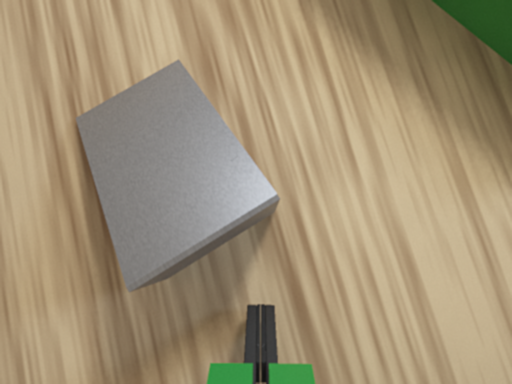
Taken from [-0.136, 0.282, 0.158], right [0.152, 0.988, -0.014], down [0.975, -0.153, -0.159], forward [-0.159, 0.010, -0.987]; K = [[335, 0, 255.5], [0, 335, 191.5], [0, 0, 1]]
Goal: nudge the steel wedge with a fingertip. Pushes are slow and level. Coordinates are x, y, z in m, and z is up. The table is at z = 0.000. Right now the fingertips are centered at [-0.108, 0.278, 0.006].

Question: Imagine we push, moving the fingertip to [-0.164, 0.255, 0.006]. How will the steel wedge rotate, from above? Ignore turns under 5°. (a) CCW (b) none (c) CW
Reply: b

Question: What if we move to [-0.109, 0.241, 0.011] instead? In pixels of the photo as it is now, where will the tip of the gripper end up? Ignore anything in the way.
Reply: [172, 326]
